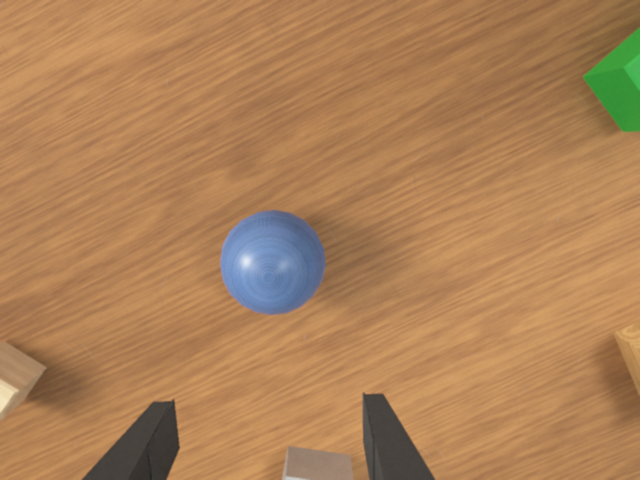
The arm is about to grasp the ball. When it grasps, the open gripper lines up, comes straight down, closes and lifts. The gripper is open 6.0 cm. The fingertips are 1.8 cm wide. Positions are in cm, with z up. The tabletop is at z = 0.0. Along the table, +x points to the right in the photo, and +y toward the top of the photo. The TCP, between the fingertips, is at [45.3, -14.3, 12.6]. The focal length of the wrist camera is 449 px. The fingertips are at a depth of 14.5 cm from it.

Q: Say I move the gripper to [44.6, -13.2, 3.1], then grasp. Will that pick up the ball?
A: Yes.

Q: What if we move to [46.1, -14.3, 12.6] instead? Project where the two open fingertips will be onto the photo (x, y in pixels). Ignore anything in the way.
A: [204, 424] and [389, 417]

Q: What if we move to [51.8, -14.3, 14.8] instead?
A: [390, 469] and [603, 461]

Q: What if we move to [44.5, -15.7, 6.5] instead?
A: [201, 368] and [330, 363]

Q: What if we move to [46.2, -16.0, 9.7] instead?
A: [224, 415] and [375, 409]
